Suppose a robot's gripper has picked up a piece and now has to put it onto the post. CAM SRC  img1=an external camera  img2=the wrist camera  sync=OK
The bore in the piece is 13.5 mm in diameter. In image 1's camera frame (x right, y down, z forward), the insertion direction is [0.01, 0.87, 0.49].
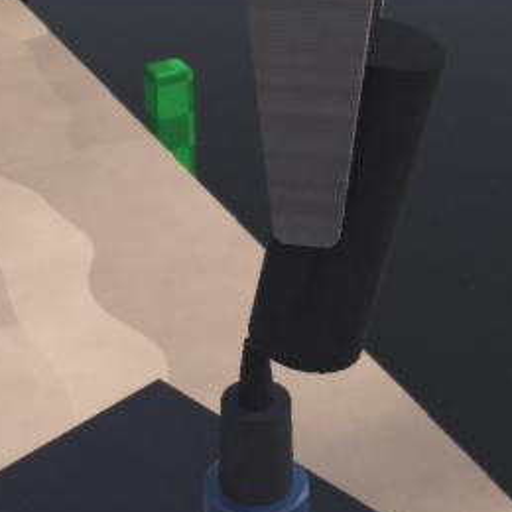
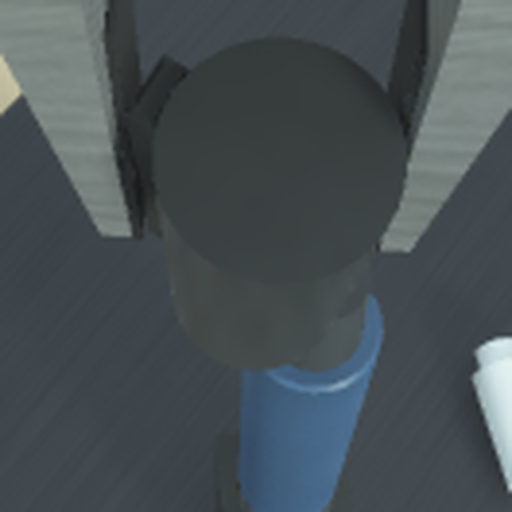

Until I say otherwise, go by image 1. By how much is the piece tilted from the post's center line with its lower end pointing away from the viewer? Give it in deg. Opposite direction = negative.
1
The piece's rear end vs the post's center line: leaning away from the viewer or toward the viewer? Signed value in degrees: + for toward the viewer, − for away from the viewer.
1
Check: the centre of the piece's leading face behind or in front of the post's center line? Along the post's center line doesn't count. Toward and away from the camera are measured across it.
In front
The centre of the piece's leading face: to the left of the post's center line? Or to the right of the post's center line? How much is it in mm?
Right, 7.3 mm
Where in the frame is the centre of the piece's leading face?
(304, 338)
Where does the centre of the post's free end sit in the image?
(255, 341)
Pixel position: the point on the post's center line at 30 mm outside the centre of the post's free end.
(255, 169)
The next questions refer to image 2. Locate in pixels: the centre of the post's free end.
(329, 236)
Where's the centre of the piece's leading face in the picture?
(256, 285)
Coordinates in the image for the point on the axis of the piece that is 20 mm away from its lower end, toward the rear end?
(264, 244)
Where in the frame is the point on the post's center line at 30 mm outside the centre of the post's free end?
(353, 101)
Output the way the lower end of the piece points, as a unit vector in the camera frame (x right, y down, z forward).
[-0.04, 0.24, 0.97]
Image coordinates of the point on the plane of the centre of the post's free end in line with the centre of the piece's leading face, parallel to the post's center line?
(255, 309)
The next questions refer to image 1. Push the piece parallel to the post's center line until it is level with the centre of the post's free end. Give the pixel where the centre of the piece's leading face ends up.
(304, 375)
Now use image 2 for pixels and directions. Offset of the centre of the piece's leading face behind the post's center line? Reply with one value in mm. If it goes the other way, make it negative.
-9.2
